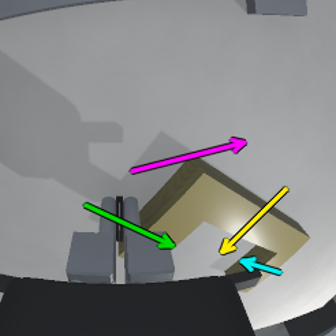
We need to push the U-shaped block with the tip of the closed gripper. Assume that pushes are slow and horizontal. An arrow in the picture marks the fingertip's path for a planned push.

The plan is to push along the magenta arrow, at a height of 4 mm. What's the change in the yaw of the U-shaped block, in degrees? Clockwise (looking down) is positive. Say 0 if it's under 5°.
22
